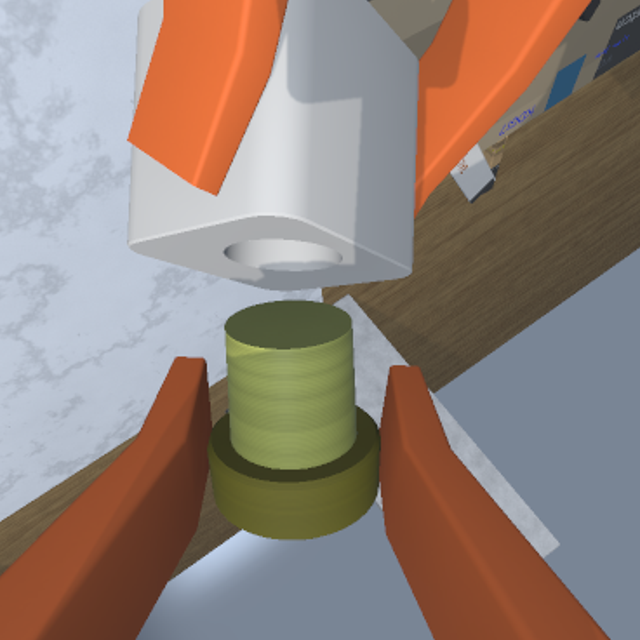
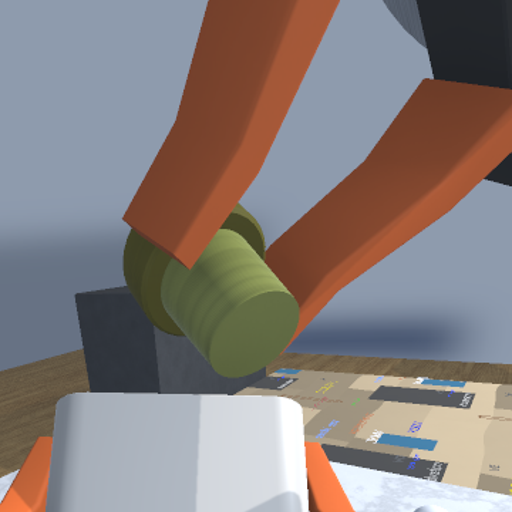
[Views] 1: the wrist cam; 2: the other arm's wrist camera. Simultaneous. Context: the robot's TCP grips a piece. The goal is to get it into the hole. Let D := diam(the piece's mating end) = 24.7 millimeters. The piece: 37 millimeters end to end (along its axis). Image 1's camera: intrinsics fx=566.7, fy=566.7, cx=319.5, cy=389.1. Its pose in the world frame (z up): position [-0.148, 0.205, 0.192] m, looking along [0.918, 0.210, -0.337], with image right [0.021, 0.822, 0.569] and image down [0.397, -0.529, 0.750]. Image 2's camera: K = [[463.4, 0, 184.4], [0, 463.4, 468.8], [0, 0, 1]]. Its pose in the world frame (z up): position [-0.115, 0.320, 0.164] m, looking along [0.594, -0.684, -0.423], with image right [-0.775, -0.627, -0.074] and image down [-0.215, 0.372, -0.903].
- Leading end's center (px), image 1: (288, 322)
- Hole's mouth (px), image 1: (283, 256)
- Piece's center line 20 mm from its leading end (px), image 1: (293, 417)
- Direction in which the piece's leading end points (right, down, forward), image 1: [-0.02, -0.87, -0.49]
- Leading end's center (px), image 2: (255, 337)
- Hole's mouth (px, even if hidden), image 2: (193, 428)
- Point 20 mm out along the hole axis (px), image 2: (193, 353)
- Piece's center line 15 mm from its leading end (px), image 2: (223, 299)
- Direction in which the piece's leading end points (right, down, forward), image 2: [0.44, 0.75, -0.50]
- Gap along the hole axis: 16.6 mm
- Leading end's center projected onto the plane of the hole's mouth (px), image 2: (257, 405)
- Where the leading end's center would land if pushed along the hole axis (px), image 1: (292, 230)
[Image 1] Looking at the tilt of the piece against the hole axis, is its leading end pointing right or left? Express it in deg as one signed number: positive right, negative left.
-5
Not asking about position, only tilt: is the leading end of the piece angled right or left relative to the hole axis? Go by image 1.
Left
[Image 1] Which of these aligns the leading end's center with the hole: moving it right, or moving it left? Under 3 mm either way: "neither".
neither
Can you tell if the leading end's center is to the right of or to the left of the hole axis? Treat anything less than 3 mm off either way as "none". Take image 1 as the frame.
none
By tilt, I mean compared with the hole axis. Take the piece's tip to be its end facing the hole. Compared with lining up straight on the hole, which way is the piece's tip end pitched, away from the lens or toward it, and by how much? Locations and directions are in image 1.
Toward the lens, 31°
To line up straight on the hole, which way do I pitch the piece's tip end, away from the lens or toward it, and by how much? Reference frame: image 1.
Away from the lens, 31°
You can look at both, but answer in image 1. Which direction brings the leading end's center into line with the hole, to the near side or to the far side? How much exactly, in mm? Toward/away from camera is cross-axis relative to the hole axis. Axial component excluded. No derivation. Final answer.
18.5 mm to the far side
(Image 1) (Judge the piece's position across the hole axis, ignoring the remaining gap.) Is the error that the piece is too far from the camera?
No
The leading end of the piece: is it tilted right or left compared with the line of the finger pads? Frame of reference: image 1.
Left
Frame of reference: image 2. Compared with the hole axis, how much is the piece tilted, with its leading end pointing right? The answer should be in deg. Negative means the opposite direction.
28
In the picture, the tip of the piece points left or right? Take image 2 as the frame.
right
